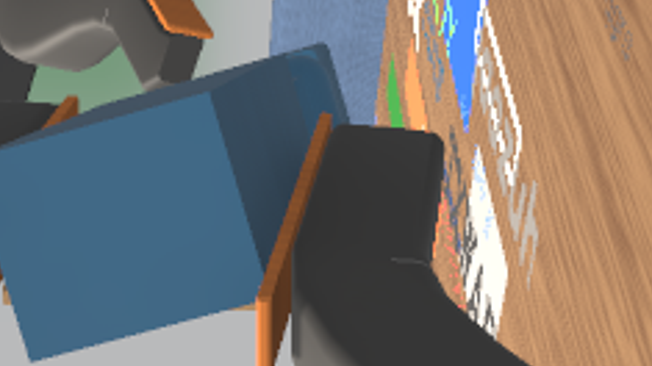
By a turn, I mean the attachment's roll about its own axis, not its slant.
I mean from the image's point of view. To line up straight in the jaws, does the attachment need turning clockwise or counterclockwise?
clockwise

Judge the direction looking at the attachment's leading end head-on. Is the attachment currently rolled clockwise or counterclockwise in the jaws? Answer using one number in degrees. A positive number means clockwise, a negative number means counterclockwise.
+19

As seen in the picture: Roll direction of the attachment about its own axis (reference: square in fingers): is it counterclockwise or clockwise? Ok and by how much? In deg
19° counterclockwise
